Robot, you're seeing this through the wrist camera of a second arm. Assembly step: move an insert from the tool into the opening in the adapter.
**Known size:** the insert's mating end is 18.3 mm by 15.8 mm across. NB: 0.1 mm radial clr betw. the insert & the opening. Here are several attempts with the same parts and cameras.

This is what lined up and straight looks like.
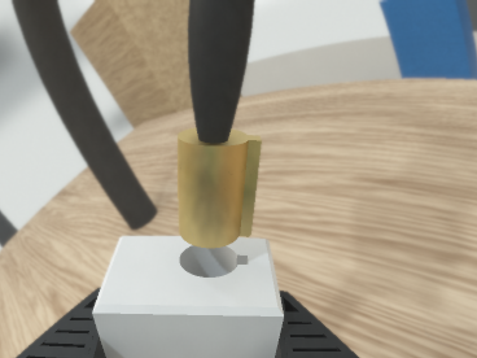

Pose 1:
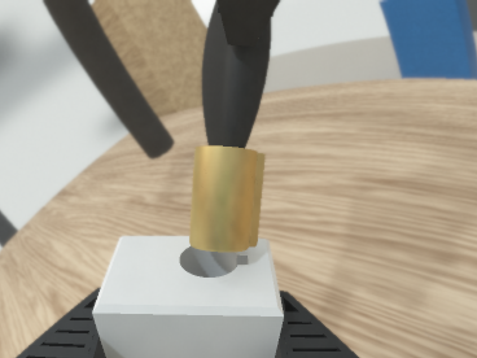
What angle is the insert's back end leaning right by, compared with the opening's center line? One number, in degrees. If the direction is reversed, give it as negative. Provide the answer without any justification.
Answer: 1

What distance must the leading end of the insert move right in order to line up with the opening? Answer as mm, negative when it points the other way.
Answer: -3
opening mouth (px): (208, 258)
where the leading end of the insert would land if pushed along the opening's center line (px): (218, 259)
